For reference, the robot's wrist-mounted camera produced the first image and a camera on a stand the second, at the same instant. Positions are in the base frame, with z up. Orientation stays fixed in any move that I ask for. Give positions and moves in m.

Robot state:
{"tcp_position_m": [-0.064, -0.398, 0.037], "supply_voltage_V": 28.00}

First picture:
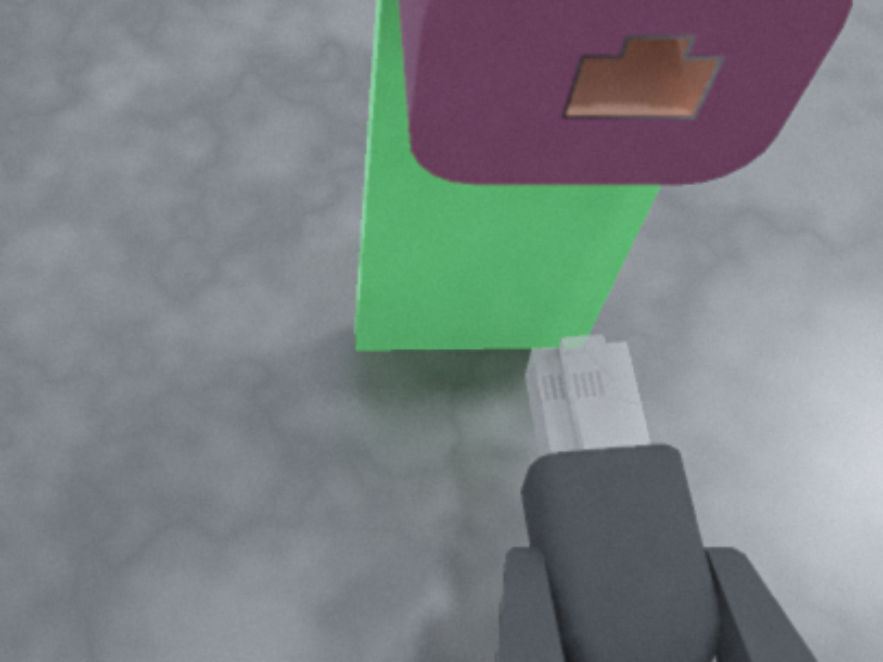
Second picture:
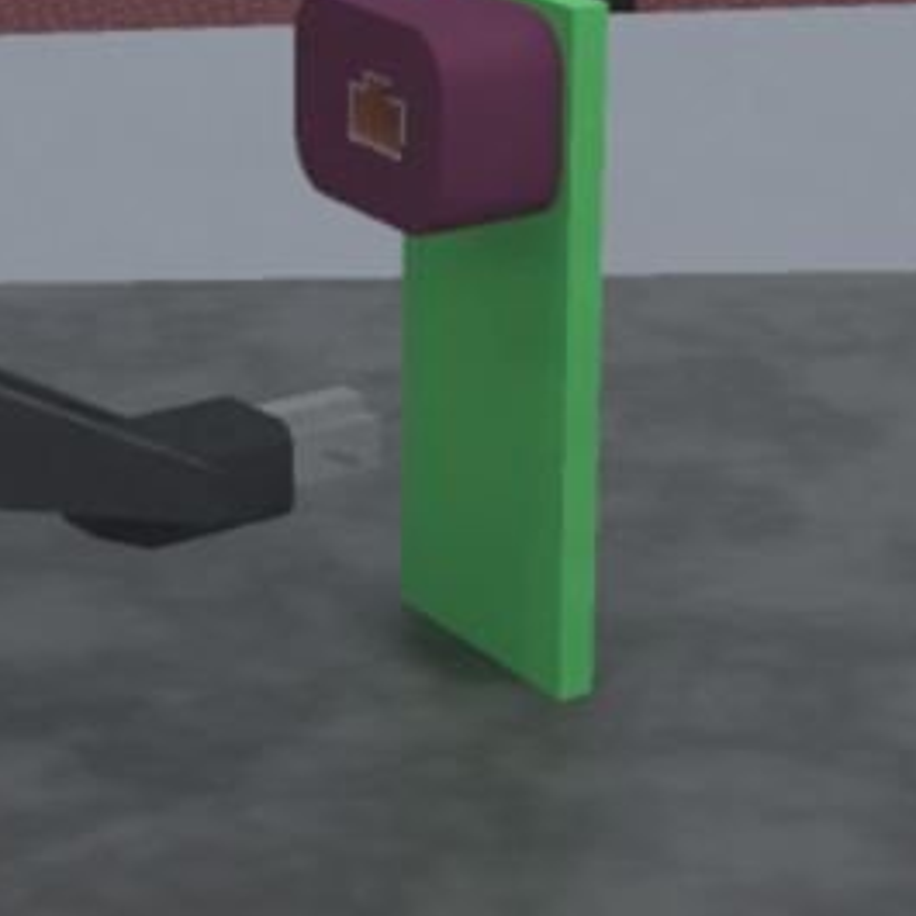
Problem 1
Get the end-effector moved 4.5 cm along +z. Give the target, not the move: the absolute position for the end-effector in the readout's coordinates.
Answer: [-0.064, -0.398, 0.082]
